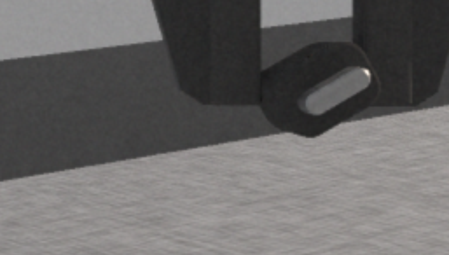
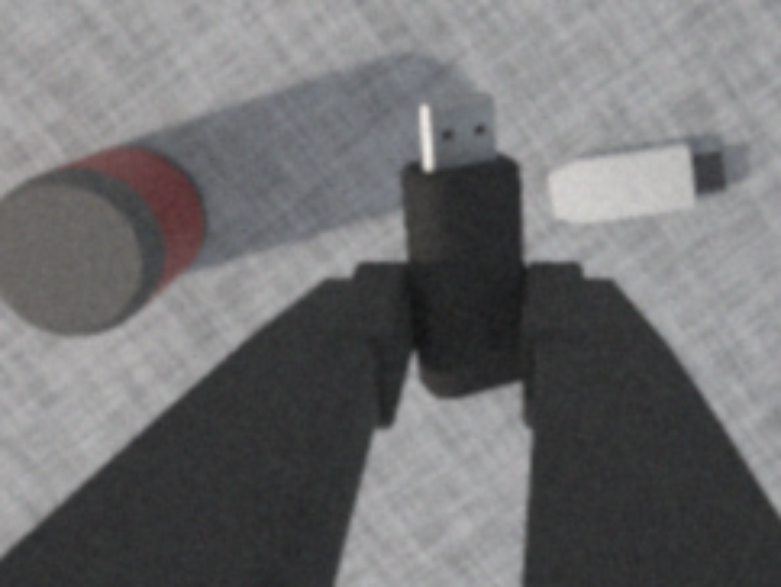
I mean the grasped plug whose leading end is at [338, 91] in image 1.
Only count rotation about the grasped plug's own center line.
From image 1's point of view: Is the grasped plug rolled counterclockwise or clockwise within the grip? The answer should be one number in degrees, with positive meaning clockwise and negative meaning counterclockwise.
-30
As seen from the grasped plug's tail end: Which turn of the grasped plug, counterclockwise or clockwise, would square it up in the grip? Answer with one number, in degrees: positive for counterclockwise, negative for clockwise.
30
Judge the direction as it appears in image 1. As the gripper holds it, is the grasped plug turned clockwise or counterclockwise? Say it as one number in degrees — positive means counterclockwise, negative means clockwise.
30
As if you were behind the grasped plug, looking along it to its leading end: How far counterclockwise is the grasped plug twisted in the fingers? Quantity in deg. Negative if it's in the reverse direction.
-30
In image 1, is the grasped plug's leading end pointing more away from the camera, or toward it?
toward
